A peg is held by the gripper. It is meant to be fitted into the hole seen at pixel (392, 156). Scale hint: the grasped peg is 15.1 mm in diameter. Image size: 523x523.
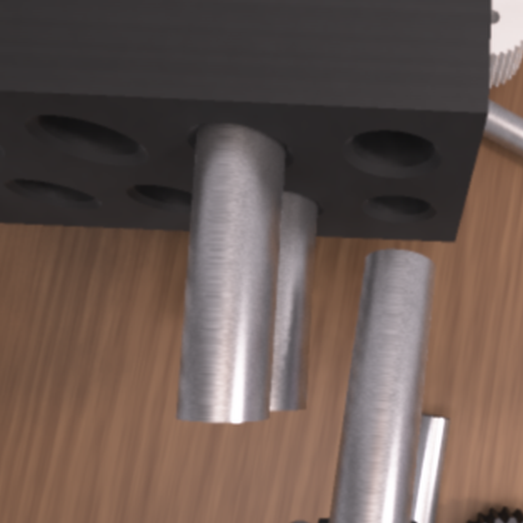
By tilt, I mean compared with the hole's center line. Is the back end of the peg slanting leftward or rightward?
It slants leftward.
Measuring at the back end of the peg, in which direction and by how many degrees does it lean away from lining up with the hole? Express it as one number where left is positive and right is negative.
+4°
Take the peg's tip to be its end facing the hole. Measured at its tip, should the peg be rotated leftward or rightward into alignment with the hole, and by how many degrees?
Leftward, 4°
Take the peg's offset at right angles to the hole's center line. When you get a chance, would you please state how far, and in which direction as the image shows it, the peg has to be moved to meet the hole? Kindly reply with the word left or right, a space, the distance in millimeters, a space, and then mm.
left 2.6 mm
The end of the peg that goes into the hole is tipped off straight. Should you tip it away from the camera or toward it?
toward
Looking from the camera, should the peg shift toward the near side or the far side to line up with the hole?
Near side
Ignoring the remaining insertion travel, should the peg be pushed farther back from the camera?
No.
